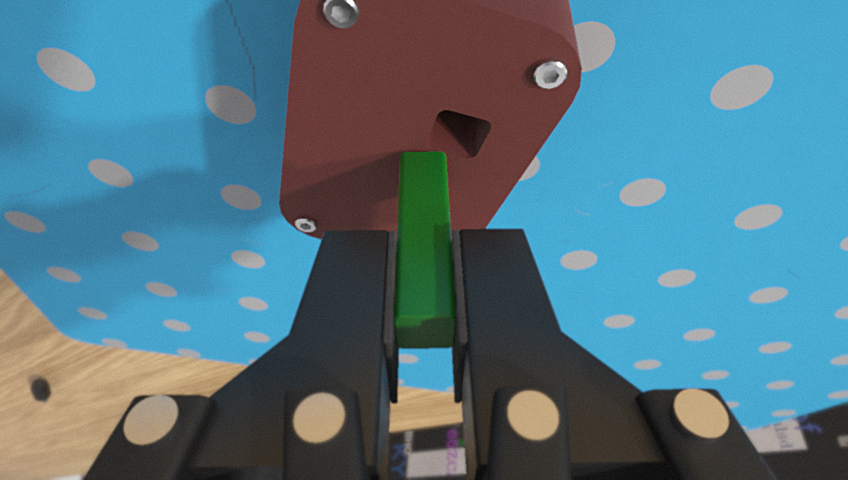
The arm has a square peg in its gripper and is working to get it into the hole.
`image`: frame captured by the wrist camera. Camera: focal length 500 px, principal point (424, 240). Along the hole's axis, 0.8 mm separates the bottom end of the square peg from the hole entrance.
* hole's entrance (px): (458, 135)
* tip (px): (423, 169)
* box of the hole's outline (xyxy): [423, 107, 494, 160]
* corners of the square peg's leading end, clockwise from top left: (399, 151), (446, 150), (445, 186), (401, 186)
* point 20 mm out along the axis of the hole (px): (454, 244)
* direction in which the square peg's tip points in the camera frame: [-0.01, -0.74, 0.68]
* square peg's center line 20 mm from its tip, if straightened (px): (414, 275)
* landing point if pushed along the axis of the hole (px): (423, 165)

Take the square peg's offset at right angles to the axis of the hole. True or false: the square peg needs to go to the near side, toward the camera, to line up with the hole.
True

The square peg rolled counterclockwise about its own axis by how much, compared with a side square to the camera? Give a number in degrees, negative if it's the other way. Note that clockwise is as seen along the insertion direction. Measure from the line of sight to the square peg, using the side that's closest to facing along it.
0.0

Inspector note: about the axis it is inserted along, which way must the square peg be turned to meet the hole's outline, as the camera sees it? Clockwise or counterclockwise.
clockwise

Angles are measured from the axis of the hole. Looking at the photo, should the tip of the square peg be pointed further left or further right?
It should be pointed further right.

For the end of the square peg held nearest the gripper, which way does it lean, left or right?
right

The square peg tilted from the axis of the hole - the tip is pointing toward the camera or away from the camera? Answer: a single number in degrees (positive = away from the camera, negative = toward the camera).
8.2

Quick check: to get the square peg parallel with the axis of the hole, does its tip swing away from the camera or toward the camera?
toward
